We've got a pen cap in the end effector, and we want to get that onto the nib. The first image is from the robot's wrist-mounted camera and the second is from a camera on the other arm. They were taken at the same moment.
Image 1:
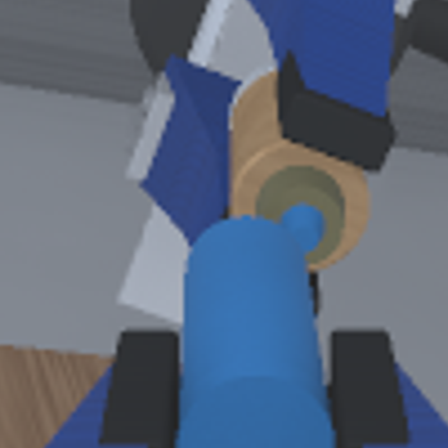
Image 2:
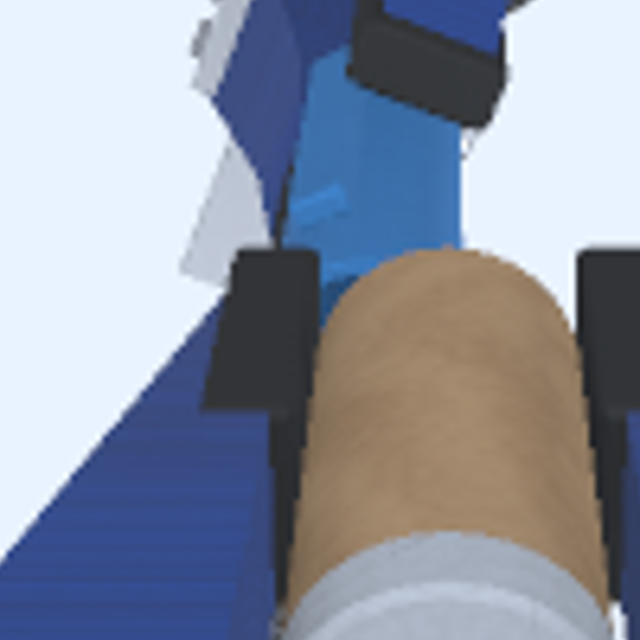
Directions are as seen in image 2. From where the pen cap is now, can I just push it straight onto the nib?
No. Move the pen cap 6.0 mm right and 5.4 mm closer to the camera. Then slide it straight on.
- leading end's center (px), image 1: (246, 273)
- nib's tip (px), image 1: (304, 239)
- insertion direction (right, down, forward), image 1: [0.01, -0.40, 0.92]
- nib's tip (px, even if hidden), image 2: (448, 295)
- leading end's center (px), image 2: (364, 353)
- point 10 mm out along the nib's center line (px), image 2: (448, 246)
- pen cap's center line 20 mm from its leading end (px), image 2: (372, 253)
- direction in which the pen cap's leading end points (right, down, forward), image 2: [0.00, 0.40, -0.92]
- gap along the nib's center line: 1.1 mm
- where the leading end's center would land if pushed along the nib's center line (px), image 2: (363, 359)
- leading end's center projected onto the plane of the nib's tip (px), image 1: (245, 270)
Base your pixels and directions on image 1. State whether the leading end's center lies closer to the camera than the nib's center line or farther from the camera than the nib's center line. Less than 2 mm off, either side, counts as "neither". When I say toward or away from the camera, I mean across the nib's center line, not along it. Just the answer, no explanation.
farther
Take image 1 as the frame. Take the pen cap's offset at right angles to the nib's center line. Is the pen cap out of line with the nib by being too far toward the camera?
No
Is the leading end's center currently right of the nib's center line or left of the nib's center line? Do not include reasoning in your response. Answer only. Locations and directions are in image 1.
left
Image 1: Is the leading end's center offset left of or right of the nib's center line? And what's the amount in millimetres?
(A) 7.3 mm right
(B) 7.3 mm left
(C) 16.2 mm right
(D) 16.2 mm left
B
